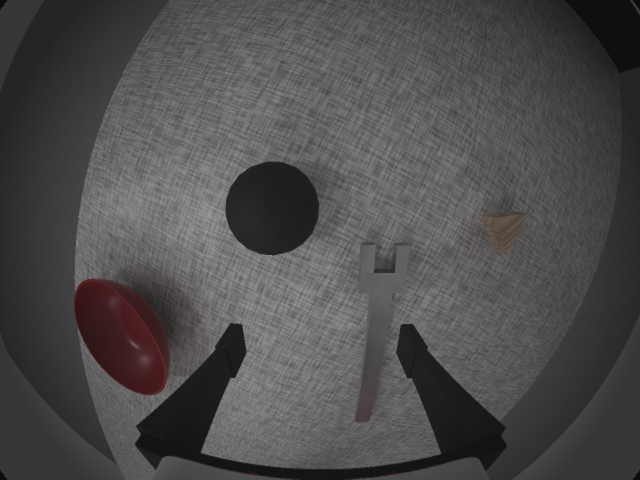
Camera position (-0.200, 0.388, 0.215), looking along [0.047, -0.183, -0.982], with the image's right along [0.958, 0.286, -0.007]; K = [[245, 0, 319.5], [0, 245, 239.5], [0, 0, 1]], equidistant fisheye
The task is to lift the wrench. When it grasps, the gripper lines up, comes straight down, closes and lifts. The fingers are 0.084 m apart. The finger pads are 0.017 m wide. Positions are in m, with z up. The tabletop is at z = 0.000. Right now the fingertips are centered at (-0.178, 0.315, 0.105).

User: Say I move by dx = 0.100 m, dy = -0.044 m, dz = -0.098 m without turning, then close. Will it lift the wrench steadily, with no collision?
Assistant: Yes
